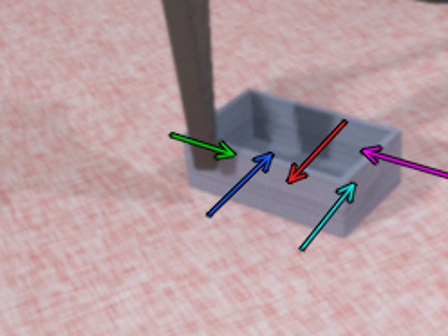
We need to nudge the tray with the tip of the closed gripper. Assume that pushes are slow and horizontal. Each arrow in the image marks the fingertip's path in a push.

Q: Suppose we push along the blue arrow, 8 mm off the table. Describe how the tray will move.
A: It slides, and turns clockwise by about 35° (seen from above).
